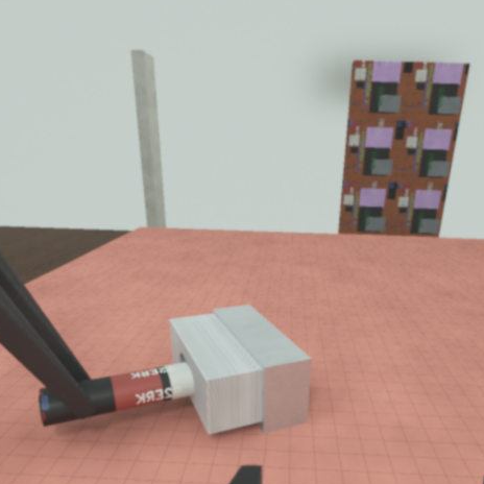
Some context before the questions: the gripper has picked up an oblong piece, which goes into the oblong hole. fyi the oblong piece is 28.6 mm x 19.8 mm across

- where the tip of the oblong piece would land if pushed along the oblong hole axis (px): [189, 378]

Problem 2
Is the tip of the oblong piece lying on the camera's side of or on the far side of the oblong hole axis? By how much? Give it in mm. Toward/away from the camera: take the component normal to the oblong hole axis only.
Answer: Hard to tell from this view: somewhere between 26 mm to the camera's side and 8 mm to the camera's side. I'd look again from closer, or from another side.
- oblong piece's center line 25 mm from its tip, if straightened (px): [153, 385]

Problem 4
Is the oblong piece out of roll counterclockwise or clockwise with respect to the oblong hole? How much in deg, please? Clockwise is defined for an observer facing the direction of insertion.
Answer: 3 degrees counterclockwise
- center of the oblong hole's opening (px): [184, 369]

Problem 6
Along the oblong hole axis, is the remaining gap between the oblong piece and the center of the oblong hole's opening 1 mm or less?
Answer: yes
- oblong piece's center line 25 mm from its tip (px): [153, 385]
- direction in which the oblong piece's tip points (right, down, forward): [0.90, -0.15, 0.41]
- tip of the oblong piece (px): [188, 378]

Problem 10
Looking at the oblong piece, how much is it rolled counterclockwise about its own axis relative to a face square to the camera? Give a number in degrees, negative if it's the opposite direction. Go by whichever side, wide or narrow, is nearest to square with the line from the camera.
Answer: -28
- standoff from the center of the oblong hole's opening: 0 mm

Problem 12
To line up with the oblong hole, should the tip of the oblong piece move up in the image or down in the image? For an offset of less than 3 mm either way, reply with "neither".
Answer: up

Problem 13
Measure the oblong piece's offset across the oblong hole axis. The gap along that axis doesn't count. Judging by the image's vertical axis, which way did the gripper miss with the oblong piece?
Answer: Down

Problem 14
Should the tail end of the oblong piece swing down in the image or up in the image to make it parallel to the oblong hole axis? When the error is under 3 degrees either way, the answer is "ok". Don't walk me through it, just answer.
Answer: ok
